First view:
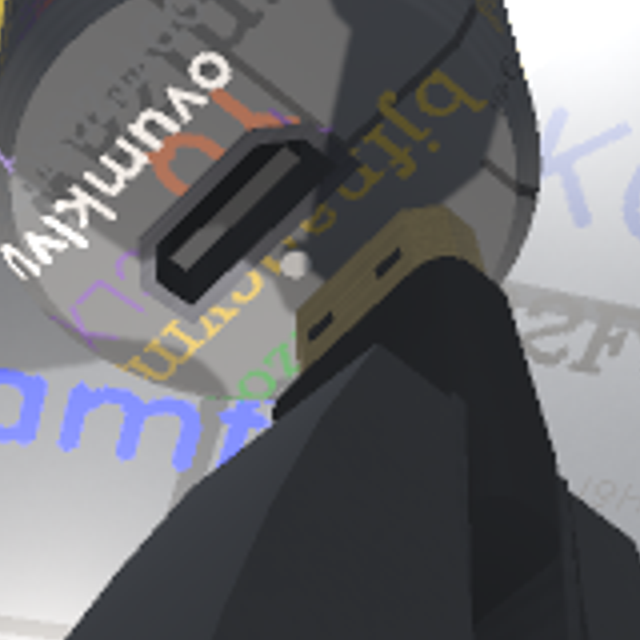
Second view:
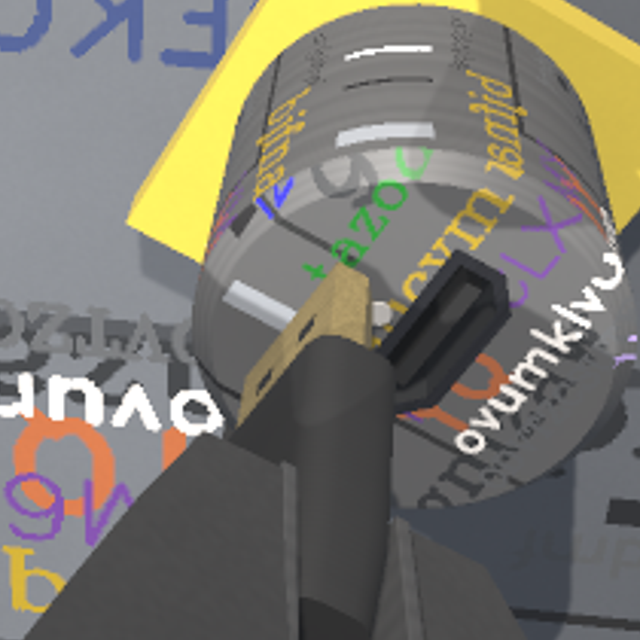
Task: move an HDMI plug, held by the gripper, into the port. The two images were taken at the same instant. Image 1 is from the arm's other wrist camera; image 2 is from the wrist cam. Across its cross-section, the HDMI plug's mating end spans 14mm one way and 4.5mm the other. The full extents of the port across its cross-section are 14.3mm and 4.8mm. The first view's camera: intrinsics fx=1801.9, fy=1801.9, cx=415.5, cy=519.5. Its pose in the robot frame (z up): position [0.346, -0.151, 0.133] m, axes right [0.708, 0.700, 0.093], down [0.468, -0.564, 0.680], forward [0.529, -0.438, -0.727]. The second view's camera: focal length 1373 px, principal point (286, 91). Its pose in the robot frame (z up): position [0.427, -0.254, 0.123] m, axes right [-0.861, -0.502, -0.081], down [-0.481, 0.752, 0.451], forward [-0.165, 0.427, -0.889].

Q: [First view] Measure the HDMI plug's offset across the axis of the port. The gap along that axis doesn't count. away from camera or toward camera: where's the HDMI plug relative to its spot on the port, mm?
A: away from camera, 4.3 mm
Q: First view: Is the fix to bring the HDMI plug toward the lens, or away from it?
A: Toward the lens, 4.3 mm.
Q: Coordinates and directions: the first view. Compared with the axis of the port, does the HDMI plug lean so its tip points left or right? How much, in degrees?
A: 2° left
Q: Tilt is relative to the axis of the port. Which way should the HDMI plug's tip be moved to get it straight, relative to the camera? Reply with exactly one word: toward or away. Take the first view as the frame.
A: toward
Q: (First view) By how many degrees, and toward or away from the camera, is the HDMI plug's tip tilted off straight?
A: 3 degrees, away from the camera.
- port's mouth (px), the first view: (234, 216)
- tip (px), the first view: (372, 278)
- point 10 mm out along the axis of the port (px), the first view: (238, 310)
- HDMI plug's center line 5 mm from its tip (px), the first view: (381, 321)
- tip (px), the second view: (315, 332)
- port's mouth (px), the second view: (435, 342)
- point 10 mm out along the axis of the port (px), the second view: (437, 426)
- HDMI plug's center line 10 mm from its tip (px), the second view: (304, 423)
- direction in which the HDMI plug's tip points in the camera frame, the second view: [0.10, -0.50, 0.86]
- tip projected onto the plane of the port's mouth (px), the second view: (317, 317)
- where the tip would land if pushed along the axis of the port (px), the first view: (370, 261)
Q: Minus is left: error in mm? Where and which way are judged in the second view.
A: -9.4 mm
